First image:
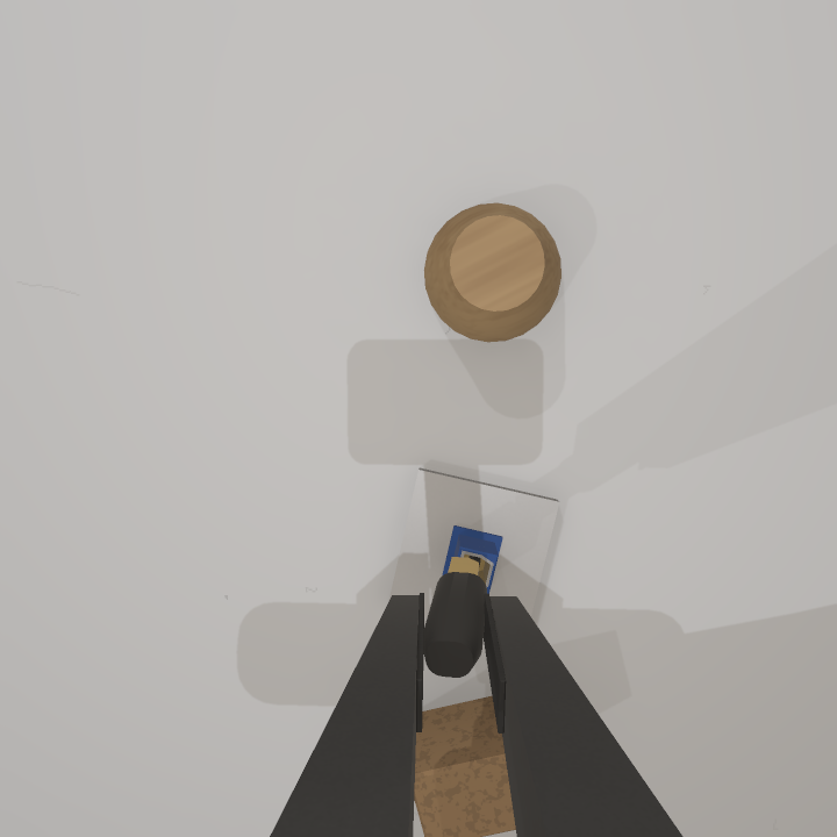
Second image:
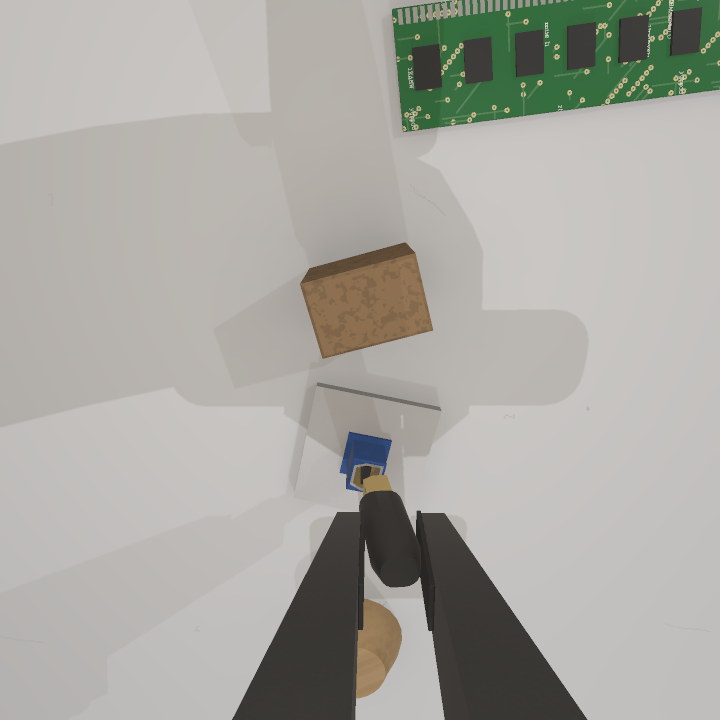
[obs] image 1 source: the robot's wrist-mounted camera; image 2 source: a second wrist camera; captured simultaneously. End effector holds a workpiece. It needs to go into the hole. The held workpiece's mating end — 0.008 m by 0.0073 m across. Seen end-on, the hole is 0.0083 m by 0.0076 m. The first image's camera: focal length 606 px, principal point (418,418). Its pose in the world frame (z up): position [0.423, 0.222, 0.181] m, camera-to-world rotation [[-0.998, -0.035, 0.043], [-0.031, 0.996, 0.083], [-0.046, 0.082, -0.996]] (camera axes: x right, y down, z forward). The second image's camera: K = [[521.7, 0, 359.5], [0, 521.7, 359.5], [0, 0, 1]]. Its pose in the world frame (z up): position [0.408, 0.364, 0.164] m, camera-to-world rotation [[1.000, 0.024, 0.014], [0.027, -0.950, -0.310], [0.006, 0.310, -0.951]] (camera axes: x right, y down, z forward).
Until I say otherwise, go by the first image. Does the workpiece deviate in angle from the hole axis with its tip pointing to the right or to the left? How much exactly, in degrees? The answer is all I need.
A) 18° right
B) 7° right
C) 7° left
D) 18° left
B

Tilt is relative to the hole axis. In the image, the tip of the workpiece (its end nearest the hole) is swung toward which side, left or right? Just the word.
right
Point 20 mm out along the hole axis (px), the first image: (478,599)
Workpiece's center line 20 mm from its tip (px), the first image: (459,605)
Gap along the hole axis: 3.6 mm

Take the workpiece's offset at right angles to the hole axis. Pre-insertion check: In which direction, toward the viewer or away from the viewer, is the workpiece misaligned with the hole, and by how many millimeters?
Toward the viewer, 1.5 mm
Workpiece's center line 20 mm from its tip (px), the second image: (384,520)
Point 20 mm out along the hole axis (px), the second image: (367,514)
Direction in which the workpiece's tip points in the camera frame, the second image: [-0.11, -0.23, 0.97]
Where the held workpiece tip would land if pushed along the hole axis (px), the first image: (465,566)
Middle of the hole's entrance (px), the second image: (366,477)
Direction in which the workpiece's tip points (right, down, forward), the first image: [0.15, -0.16, 0.97]

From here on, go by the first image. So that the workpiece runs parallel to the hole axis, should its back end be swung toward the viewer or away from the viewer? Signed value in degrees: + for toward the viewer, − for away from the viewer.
+4

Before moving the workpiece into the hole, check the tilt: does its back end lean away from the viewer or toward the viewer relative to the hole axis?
Away
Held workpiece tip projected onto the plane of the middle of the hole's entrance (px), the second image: (374,480)
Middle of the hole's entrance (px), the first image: (474,571)
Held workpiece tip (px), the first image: (465,571)
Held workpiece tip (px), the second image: (374,486)

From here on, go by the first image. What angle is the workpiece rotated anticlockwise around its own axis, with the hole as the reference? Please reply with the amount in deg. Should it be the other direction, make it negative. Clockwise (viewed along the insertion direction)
+12

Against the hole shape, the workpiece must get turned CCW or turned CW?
CW

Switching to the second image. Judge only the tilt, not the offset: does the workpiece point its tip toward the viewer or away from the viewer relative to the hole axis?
Away

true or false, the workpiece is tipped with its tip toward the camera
false
